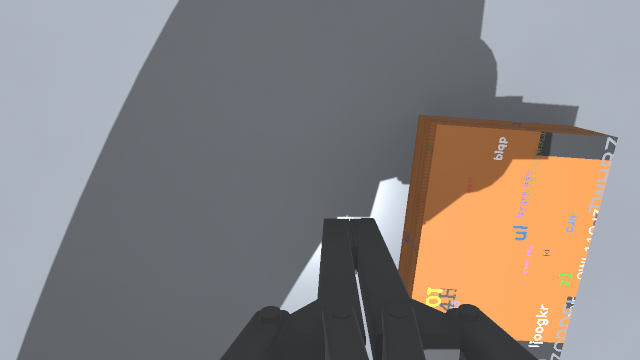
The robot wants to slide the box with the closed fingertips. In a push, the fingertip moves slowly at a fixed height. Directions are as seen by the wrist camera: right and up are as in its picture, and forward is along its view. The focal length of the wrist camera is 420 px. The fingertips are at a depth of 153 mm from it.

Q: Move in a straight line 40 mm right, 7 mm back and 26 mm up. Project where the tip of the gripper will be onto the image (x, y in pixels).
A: (467, 156)

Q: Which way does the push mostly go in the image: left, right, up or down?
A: right

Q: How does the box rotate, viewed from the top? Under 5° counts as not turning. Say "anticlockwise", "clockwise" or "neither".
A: clockwise

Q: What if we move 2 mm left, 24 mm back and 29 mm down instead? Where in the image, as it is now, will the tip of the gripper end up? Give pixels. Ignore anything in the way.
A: (346, 334)
